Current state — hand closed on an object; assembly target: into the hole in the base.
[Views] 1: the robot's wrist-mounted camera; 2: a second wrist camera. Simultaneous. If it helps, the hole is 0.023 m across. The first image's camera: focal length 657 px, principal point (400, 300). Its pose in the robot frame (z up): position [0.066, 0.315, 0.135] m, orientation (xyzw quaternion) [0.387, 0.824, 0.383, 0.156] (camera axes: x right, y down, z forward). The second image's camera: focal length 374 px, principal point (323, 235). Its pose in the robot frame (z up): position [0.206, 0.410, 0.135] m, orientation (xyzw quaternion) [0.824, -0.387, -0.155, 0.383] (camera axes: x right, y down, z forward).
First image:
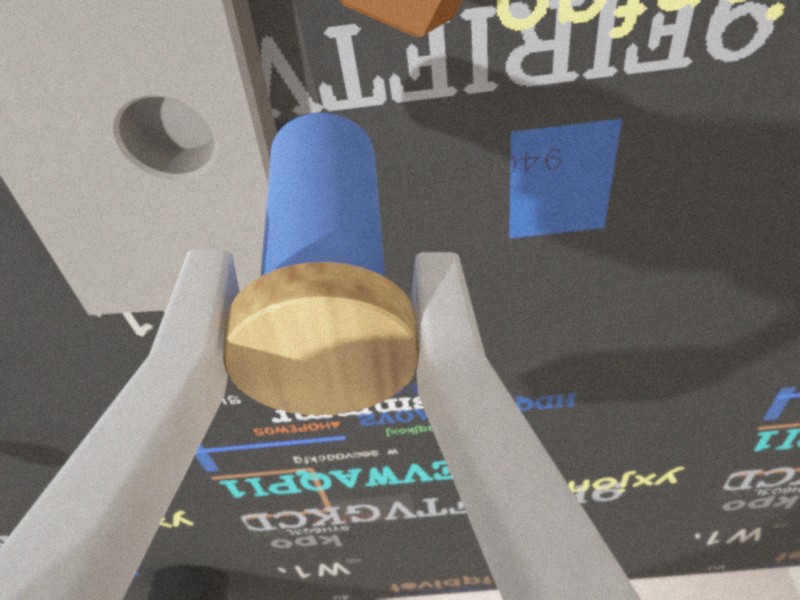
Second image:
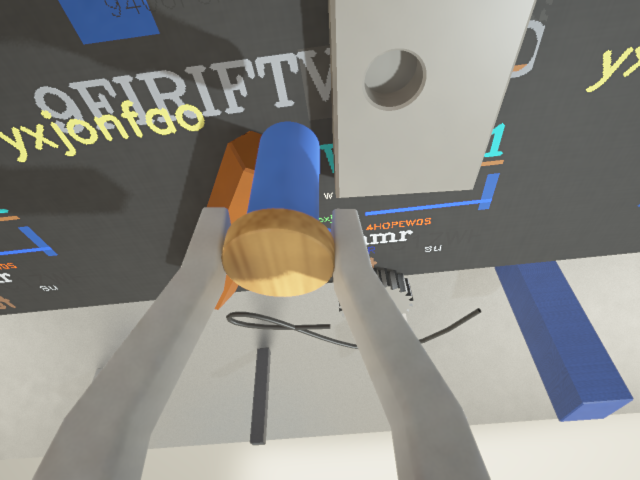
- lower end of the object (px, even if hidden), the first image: (323, 152)
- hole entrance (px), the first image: (166, 140)
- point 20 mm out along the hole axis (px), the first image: (149, 191)
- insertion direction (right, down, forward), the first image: [-0.04, -0.75, 0.66]
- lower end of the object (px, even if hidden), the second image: (290, 144)
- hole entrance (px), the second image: (394, 81)
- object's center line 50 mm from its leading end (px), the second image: (280, 249)
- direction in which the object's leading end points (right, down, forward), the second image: [0.00, -0.76, 0.65]
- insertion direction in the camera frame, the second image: [-0.04, -0.75, 0.66]
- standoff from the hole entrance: 23.1 mm
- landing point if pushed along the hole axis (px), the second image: (291, 111)
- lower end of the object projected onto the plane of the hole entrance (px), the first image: (326, 93)

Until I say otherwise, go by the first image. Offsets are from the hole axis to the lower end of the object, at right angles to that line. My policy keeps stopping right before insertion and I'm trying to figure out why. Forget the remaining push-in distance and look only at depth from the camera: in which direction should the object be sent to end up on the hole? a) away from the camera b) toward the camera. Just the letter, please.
a

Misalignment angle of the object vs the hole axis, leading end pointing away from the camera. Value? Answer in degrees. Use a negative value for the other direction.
1

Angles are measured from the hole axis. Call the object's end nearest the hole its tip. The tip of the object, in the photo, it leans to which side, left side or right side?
left
